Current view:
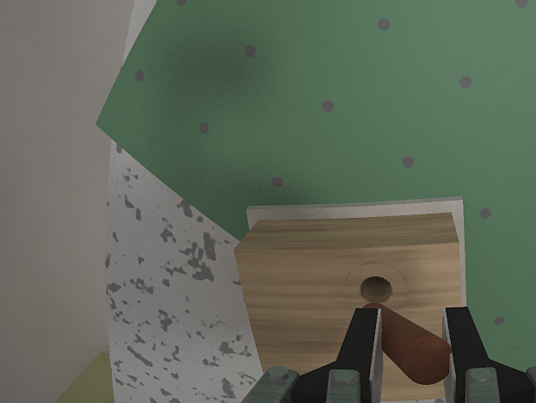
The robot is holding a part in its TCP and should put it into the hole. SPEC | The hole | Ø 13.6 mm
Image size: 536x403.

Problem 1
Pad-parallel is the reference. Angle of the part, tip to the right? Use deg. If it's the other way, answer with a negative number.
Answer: -15

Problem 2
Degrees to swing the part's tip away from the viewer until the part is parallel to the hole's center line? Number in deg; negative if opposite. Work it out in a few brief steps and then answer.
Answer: Tip at (373, 317)
50 mm back along its center line: (403, 341)
If it were straight, that would be at (363, 402)
The difference has a component of 52.2 px toward the viewer
At about 2.39 px/mm, that's 52.2 / 2.39 = 21.8 mm
Its back end leans asin(21.8 / 50) = 26° that way, so its tip points away from the viewer
Final answer: -26

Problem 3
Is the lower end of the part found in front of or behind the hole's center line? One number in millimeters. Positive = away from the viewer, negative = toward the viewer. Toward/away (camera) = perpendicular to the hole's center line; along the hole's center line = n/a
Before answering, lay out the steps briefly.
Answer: Tip at (373, 317), hole at (376, 290)
Gap along the axis ≈ 15.4 mm
Pushed straight in, it lands at (376, 298)
Its miss has a component of 7.8 px away from the viewer
Scale that way ≈ 1.95 px/mm
Offset = 7.8 / 1.95 = 4.0 mm
Final answer: +4.0

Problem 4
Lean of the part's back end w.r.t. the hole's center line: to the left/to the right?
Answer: right

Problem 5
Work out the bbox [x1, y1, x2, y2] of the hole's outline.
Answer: [360, 277, 392, 304]

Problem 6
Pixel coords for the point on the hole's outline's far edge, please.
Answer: (374, 304)

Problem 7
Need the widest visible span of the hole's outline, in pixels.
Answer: 32

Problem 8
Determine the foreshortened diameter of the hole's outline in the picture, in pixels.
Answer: 27

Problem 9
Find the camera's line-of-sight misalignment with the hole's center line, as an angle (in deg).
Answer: 30
